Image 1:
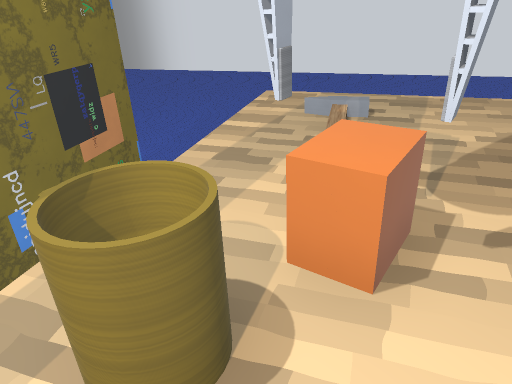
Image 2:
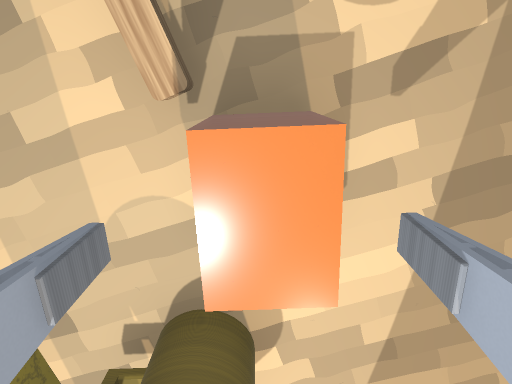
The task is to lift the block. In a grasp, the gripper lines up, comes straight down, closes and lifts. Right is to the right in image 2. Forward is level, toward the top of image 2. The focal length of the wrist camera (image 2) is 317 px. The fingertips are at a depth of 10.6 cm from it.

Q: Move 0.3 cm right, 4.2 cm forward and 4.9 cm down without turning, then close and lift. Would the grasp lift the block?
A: No.
